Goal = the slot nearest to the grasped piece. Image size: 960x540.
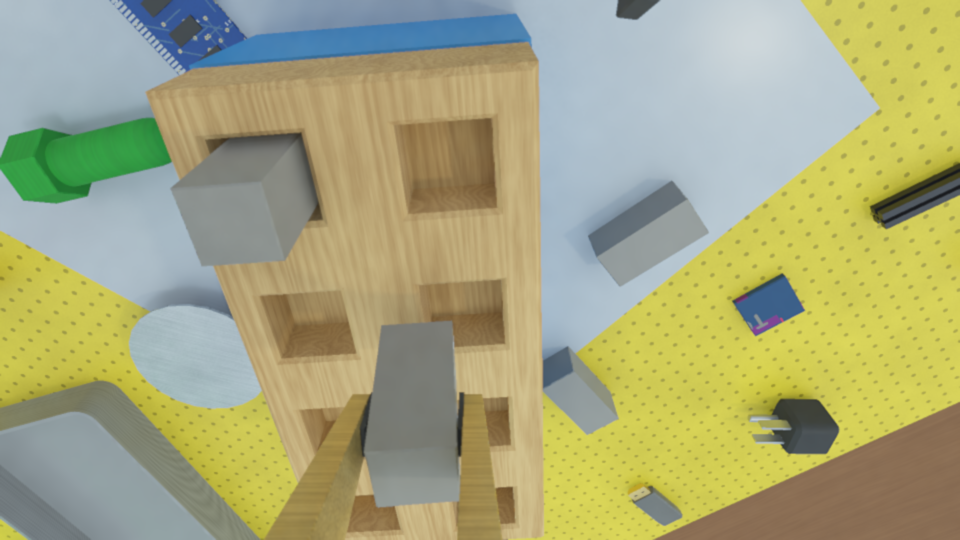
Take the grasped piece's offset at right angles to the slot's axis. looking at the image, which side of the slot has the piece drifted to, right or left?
left

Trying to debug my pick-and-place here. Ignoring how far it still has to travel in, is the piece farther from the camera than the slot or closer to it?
Farther

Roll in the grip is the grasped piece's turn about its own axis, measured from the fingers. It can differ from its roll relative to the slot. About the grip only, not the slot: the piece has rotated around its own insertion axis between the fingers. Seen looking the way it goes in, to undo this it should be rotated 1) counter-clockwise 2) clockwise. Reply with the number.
2

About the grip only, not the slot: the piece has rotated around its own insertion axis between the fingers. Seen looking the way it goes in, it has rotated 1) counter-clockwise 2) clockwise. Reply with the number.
1

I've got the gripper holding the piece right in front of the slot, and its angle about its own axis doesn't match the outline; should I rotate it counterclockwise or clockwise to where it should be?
Rotate it 2° counterclockwise.

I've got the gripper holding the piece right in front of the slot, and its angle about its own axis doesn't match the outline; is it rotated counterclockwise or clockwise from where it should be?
It's rotated 2° clockwise from where it should be.

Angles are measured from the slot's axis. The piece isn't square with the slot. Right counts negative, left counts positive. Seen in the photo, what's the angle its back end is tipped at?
-3°

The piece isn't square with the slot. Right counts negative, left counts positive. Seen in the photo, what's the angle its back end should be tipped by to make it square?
3°

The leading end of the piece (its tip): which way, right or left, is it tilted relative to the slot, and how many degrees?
Left, 3°
